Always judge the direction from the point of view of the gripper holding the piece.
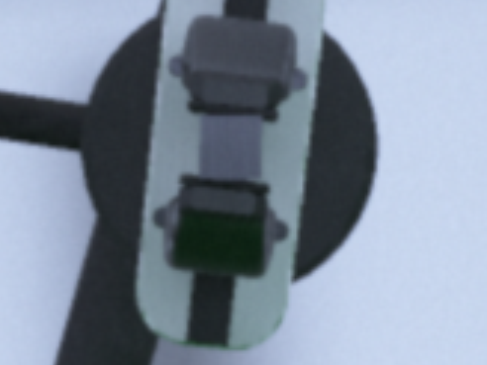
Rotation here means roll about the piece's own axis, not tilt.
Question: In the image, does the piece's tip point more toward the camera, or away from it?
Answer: toward
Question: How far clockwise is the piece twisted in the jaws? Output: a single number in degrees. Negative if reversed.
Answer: 5
